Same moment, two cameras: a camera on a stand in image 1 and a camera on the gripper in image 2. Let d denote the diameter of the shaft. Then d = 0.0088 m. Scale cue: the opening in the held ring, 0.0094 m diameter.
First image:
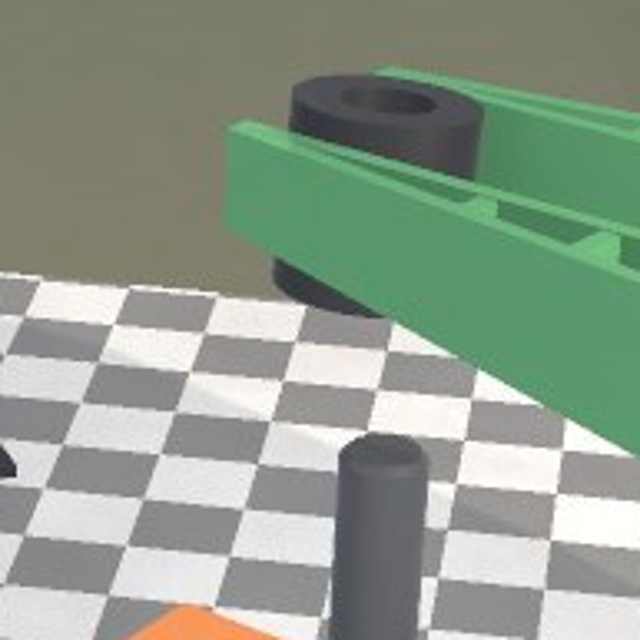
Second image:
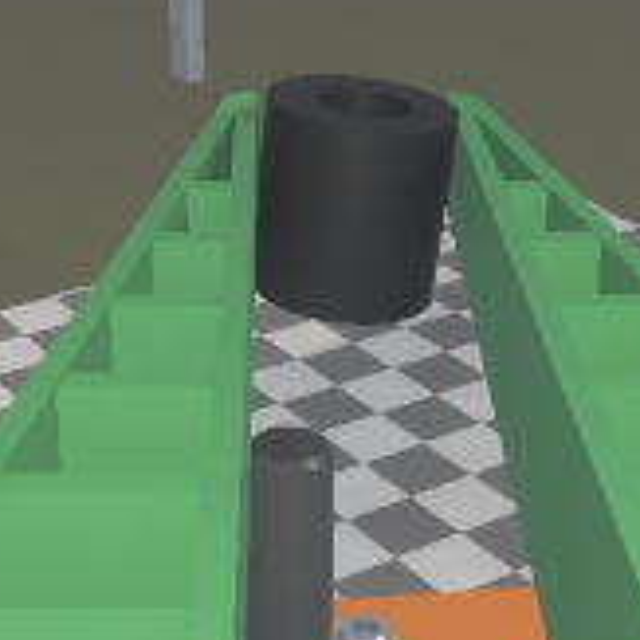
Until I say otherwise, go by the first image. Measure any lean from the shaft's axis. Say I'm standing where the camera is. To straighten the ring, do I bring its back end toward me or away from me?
Toward

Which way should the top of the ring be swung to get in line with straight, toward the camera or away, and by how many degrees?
Toward the camera, 6°

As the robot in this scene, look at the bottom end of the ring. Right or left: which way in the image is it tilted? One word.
left

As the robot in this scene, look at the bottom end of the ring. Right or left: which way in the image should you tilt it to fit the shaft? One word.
right

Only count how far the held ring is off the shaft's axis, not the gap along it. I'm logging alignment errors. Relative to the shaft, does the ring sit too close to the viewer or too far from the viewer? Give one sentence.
It sits too far from the viewer.

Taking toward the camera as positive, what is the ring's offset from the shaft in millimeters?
-8.3 mm

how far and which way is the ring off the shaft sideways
2.8 mm left

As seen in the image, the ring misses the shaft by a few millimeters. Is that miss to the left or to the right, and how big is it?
To the left, 2.8 mm

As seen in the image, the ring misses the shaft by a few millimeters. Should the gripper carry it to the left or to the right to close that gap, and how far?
To the right, 2.8 mm
